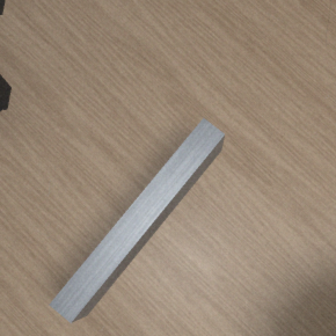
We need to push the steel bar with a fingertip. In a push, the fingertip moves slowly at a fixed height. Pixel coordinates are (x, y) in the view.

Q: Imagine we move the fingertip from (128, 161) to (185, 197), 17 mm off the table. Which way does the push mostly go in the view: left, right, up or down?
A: right

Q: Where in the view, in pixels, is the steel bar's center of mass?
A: (143, 220)

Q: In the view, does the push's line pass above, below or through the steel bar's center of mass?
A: Above it

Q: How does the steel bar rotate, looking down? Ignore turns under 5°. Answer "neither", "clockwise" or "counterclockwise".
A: clockwise
